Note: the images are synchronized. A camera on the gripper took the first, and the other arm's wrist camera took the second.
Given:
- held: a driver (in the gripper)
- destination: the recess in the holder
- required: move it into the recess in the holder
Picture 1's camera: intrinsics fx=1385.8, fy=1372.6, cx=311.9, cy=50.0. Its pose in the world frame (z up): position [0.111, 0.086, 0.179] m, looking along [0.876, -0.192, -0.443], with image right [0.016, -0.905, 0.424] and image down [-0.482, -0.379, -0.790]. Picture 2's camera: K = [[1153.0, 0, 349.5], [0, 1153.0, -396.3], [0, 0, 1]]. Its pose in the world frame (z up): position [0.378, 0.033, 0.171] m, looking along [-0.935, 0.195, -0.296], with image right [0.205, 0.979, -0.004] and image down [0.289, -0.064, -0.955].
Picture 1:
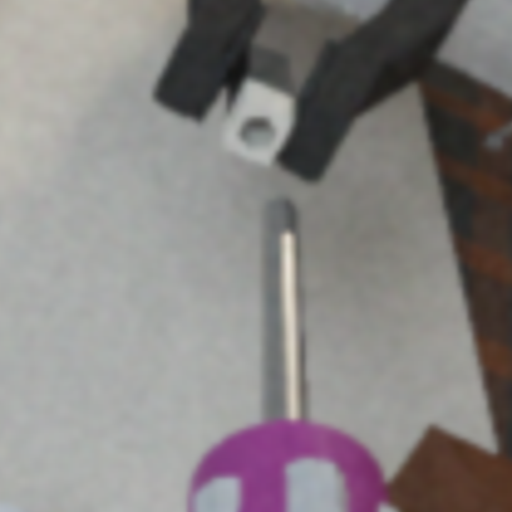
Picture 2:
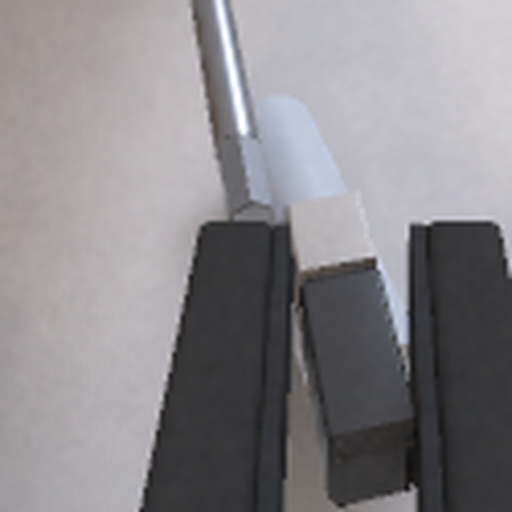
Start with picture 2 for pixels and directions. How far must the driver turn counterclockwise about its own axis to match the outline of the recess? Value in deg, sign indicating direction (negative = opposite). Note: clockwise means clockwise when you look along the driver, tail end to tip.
-3
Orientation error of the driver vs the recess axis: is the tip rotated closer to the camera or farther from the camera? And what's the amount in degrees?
closer, 2°
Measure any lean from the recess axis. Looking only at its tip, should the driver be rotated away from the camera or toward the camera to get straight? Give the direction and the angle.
Away from the camera, 2°
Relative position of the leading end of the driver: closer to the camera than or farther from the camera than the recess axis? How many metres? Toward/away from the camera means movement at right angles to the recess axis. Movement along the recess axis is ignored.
farther, 0.006 m
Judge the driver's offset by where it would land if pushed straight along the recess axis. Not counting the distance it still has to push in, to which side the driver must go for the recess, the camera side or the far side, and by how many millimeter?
To the camera side, 6 mm.
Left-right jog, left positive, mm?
-7 mm
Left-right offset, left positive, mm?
7 mm
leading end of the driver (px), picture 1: [279, 210]
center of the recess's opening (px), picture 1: [257, 133]
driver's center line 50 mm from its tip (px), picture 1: [286, 447]
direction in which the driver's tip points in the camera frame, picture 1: [-0.04, -0.44, 0.90]
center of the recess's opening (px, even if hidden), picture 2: [323, 227]
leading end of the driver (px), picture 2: [251, 221]
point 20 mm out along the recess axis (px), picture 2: [292, 80]
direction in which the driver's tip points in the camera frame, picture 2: [0.23, 0.35, -0.91]
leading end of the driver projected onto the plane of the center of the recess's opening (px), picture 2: [260, 285]
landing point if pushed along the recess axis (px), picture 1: [279, 185]
